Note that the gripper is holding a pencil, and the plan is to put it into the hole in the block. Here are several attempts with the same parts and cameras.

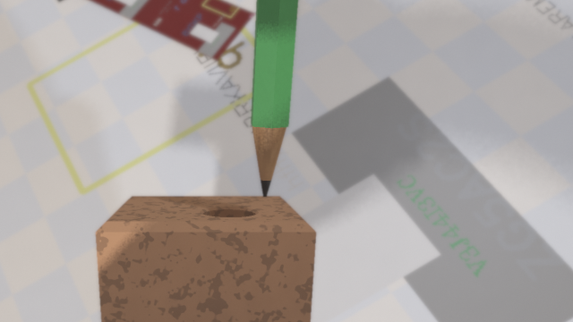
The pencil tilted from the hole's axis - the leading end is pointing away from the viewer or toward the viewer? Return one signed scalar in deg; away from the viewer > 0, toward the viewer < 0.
7
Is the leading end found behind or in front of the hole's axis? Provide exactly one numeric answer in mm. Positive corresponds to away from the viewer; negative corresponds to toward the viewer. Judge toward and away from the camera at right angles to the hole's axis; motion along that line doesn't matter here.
-3
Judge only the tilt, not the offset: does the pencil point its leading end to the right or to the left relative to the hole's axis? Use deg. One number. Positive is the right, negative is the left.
-1
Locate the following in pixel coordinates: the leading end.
(264, 196)
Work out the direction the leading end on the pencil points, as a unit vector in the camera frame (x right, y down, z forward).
[-0.01, 0.93, 0.38]
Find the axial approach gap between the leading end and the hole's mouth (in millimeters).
3 mm

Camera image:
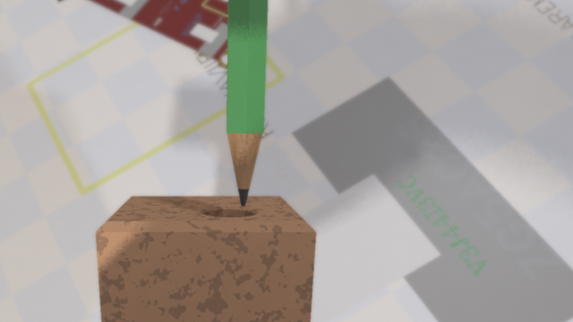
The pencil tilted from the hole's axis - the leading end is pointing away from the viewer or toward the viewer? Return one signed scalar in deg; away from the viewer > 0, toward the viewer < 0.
0
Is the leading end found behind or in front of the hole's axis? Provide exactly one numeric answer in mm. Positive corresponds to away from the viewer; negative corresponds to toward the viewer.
-6
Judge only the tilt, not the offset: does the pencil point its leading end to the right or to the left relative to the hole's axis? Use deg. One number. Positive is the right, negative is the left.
0
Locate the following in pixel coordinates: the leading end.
(243, 205)
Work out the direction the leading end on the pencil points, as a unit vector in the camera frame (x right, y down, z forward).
[0.00, 0.96, 0.27]
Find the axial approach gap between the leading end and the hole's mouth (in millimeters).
2 mm

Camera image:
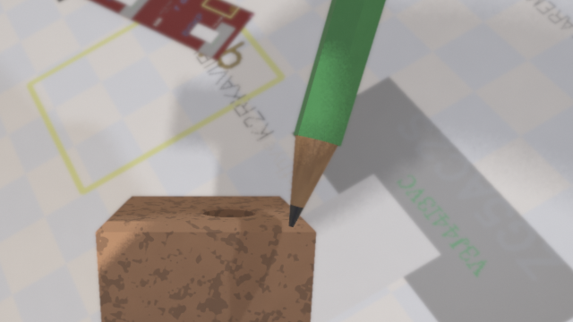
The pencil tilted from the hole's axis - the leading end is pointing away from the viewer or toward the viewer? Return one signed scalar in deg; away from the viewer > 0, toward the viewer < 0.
-3
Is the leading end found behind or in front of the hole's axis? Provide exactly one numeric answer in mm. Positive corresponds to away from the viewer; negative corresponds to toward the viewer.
-20
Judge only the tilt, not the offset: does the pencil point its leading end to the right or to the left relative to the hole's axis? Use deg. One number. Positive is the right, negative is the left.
-14
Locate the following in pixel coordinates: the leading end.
(291, 226)
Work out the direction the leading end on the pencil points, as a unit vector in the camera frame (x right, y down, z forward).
[-0.24, 0.94, 0.23]
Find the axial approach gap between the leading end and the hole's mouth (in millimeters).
2 mm

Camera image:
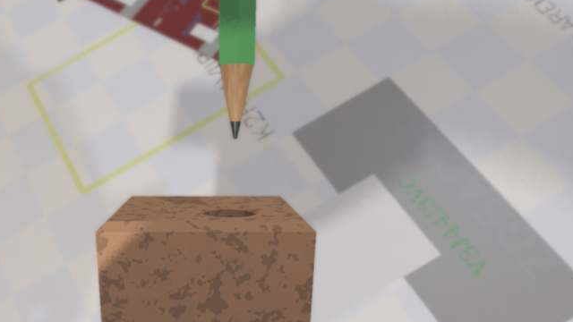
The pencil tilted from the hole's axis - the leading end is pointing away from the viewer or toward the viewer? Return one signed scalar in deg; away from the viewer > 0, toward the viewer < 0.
0
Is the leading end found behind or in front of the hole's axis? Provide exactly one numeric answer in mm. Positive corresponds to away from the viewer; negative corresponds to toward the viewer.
0
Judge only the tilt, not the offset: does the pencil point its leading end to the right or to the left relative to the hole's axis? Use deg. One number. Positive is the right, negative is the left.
0
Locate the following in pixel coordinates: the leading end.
(235, 138)
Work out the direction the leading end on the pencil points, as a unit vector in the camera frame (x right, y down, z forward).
[0.00, 0.96, 0.27]
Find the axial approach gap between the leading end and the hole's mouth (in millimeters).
14 mm

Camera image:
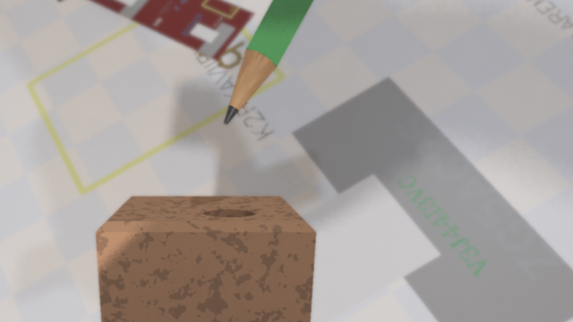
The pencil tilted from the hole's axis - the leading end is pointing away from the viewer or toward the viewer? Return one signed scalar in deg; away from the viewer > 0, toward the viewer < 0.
-11
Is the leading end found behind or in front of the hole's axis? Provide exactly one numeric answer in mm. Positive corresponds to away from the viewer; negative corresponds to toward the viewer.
-2
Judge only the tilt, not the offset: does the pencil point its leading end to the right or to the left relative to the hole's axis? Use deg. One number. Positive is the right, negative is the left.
-29
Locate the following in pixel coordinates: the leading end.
(225, 124)
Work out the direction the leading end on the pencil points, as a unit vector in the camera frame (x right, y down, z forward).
[-0.49, 0.87, 0.09]
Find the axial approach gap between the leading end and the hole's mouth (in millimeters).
16 mm

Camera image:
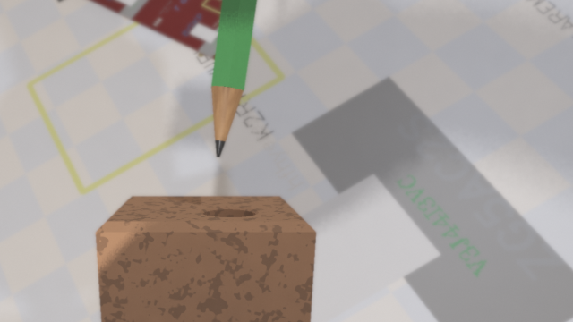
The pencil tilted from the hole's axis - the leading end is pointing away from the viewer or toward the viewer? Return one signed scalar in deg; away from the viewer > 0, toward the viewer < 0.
-3
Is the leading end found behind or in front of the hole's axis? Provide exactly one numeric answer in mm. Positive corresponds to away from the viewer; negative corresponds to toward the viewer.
3
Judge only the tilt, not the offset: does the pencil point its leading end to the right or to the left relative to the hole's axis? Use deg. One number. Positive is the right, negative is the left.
-7
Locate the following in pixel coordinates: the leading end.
(218, 157)
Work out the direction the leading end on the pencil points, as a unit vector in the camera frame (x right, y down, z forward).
[-0.13, 0.97, 0.22]
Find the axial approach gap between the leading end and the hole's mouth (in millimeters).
10 mm
